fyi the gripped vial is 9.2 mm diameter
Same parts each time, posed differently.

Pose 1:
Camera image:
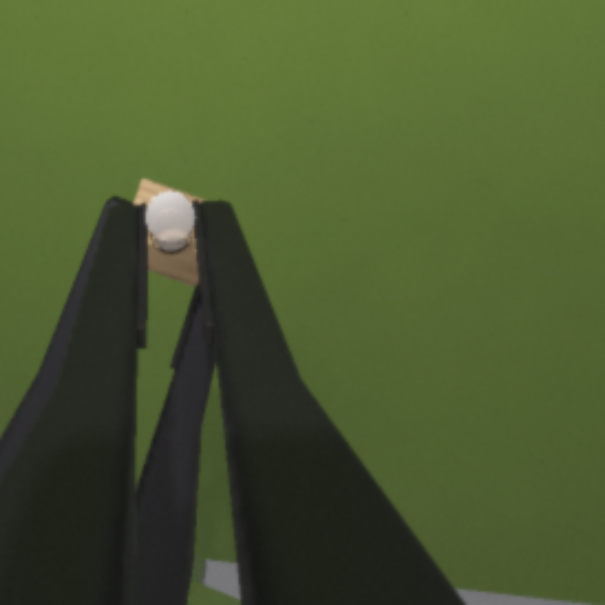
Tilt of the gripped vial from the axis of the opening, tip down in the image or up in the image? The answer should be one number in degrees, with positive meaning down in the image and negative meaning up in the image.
0.0
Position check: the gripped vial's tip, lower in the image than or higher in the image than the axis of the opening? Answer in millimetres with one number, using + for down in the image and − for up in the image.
0
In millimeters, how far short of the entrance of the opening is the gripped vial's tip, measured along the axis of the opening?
Unclear when looking along the axis: about 2 to 22 mm. A side view would settle it.

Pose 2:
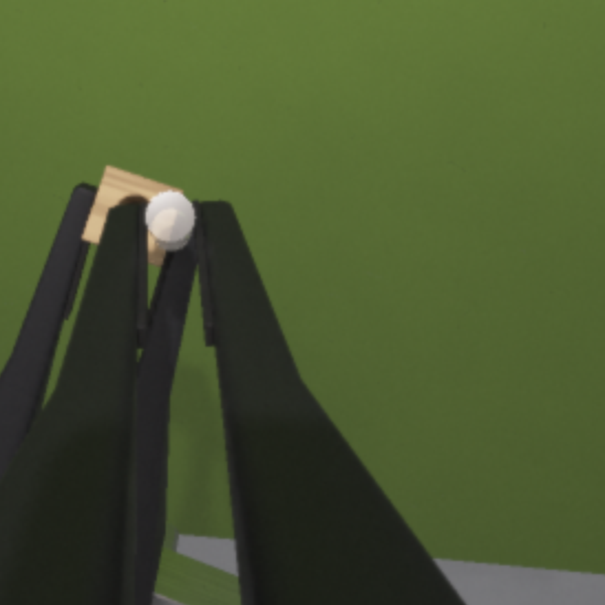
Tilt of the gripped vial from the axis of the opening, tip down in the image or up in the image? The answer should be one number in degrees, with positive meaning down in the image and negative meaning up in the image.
0.9
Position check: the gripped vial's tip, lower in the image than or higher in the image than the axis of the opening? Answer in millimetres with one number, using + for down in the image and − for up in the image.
4
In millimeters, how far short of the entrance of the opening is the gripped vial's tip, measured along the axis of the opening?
Unclear when looking along the axis: about 9 to 30 mm. A side view would settle it.

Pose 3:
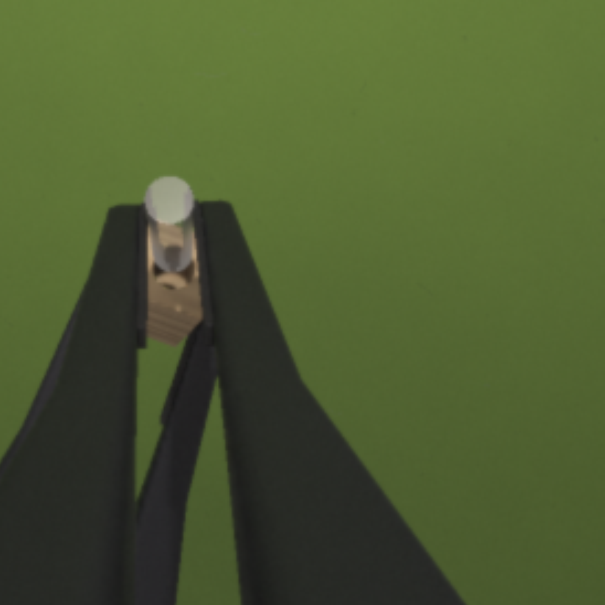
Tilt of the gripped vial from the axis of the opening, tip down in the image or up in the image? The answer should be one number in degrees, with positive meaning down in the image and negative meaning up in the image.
3.5
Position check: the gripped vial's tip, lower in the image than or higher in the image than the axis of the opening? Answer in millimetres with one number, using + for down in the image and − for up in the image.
-1
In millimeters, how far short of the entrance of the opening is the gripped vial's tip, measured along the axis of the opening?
Unclear when looking along the axis: about 9 to 29 mm. A side view would settle it.

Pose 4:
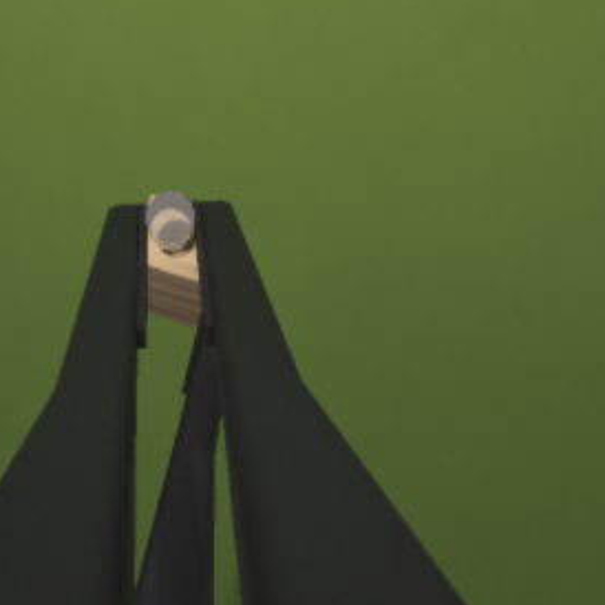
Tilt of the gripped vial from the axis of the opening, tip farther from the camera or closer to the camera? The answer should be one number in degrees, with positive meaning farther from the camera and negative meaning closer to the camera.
15.8
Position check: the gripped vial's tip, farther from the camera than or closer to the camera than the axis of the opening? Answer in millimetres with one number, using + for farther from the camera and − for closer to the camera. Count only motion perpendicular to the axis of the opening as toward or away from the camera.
-8
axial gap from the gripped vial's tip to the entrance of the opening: 27 mm

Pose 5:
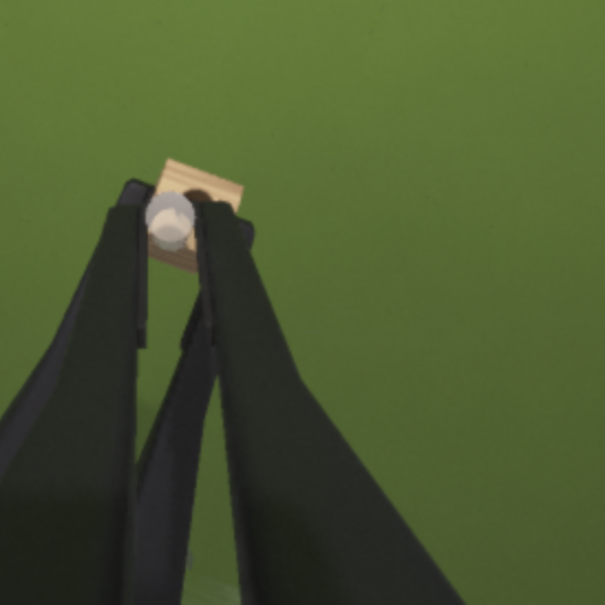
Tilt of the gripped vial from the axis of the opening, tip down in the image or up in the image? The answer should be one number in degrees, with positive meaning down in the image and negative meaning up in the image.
-2.2
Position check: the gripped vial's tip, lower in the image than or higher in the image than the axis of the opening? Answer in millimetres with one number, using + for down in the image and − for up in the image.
6
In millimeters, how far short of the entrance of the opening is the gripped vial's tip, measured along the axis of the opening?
Unclear when looking along the axis: about 6 to 27 mm. A side view would settle it.

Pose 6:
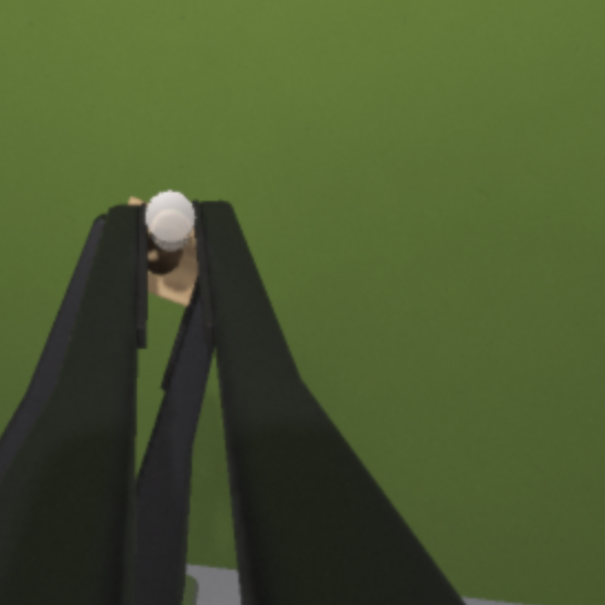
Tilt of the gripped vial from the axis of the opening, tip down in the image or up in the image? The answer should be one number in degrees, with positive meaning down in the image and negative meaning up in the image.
0.0
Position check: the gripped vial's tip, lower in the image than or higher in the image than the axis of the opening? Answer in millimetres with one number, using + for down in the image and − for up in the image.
-5
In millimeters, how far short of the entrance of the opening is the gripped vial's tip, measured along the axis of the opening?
Unclear when looking along the axis: about 0 to 20 mm. A side view would settle it.

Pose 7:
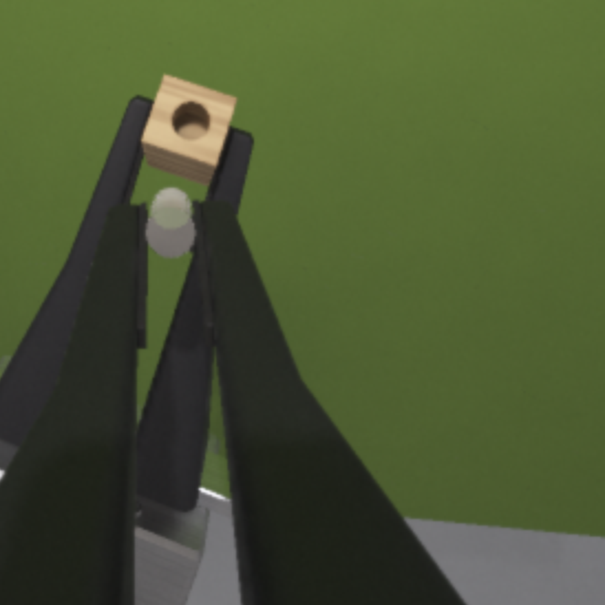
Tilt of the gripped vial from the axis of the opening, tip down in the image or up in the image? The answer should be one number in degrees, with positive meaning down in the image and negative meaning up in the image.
-11.5
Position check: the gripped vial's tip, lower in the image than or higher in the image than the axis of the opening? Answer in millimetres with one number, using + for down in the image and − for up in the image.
23
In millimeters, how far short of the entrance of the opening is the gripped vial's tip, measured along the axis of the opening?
Unclear when looking along the axis: about 12 to 33 mm. A side view would settle it.

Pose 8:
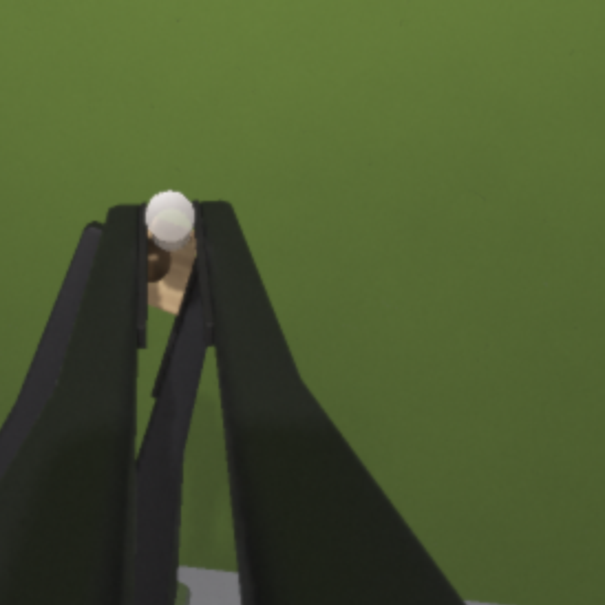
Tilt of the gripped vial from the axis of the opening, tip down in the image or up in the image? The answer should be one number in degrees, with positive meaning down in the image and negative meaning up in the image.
0.0
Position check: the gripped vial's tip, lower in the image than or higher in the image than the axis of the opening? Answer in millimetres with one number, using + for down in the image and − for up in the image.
-6
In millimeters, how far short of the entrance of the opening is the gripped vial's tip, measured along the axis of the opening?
Unclear when looking along the axis: about 0 to 19 mm. A side view would settle it.
